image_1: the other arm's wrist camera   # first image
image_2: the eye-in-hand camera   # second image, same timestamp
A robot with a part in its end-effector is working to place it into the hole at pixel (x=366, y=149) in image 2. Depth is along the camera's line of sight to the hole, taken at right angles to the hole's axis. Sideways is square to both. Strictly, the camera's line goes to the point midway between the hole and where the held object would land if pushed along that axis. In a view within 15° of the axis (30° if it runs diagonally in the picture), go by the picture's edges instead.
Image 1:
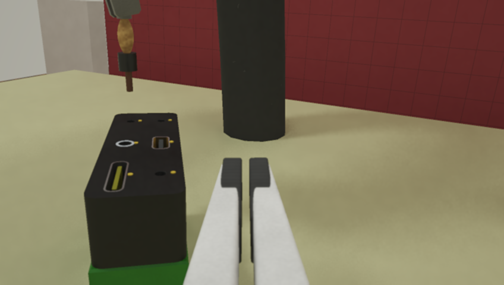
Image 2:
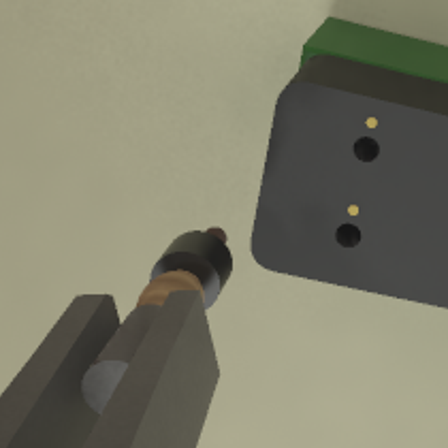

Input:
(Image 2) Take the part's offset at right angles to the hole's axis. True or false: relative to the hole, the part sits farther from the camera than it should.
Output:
True

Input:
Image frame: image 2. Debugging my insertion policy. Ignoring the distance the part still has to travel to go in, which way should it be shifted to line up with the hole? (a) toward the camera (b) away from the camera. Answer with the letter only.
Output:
a

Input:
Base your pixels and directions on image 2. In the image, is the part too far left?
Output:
Yes

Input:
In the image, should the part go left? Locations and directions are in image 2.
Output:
No
